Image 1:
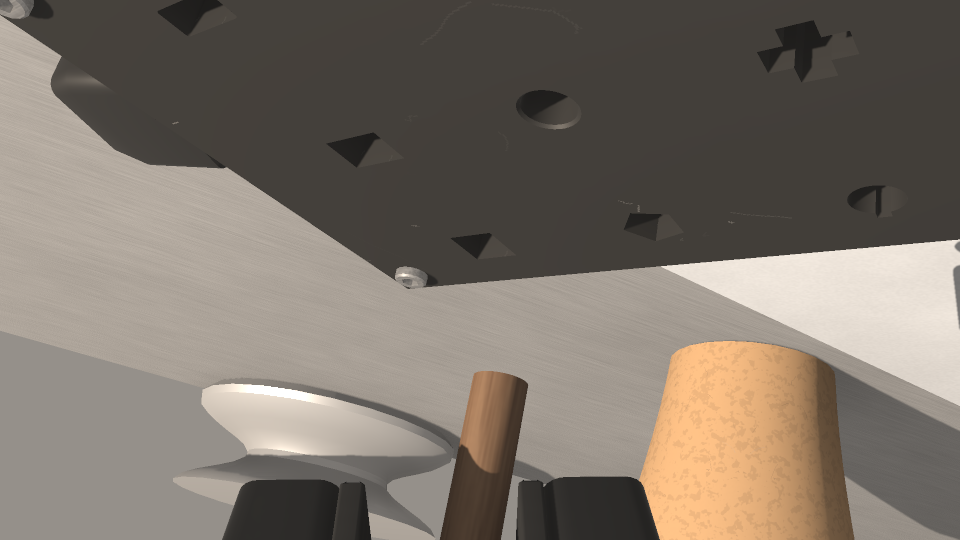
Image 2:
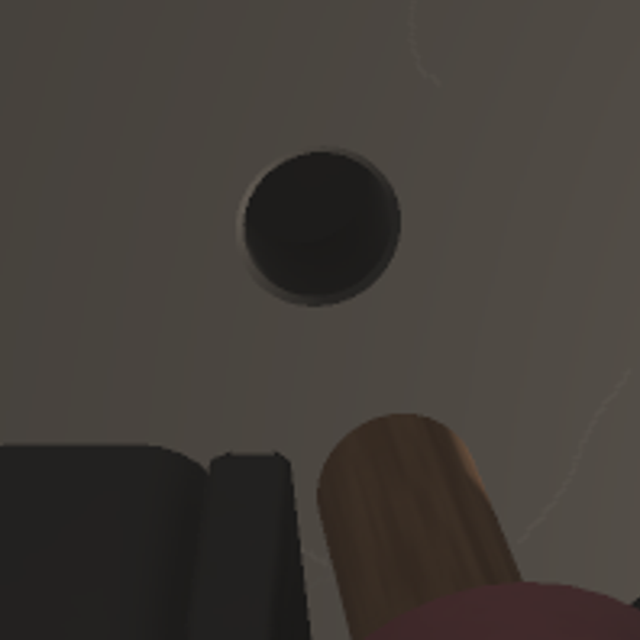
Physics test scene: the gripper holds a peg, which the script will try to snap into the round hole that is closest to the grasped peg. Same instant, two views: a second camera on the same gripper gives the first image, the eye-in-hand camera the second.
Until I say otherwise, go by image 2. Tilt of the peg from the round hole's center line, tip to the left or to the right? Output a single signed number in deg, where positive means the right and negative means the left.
0.2
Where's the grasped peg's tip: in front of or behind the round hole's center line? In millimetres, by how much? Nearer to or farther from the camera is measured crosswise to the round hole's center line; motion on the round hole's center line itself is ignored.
0 mm
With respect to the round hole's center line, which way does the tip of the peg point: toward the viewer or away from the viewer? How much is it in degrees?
0.0°
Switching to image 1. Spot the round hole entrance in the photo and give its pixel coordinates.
[548, 110]
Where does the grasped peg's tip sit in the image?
[500, 380]
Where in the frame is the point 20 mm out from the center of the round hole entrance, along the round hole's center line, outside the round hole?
[516, 269]
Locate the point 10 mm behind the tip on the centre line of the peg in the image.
[481, 481]
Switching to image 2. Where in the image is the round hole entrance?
[318, 226]
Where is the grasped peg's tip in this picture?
[397, 491]
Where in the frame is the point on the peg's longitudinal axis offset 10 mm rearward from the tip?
[438, 613]
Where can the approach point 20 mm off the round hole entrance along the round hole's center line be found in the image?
[371, 374]
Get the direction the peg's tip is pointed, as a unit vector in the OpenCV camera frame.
[-0.22, -0.12, 0.97]
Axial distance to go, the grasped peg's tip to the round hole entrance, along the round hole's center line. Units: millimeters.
32 mm
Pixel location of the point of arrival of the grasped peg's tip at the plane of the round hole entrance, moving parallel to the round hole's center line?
[306, 226]
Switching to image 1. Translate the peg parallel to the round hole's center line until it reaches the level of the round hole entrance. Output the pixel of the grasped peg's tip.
[553, 111]
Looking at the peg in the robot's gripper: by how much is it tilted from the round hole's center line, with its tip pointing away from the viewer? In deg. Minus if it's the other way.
0.0
